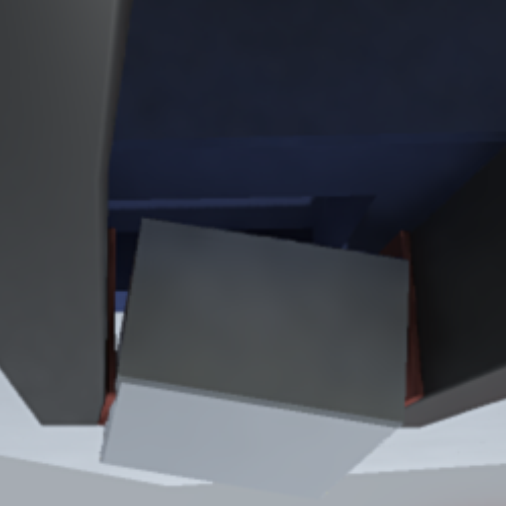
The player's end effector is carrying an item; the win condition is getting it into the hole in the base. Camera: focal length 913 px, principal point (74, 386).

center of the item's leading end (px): (247, 297)
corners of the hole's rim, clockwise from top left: (83, 201), (376, 195), (315, 288), (92, 291)
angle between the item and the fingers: 81 deg
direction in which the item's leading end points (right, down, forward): [0.16, -0.91, 0.37]
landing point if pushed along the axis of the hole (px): (245, 249)

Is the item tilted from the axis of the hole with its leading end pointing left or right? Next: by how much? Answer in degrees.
right, 7 deg

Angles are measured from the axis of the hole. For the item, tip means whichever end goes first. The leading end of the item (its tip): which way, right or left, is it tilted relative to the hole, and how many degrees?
Right, 7°

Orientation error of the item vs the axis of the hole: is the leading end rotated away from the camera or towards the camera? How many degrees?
away, 11 deg

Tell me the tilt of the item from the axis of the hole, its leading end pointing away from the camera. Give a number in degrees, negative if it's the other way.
11

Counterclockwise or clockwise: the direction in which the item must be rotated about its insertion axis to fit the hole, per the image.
counterclockwise

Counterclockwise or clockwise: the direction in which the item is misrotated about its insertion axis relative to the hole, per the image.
clockwise
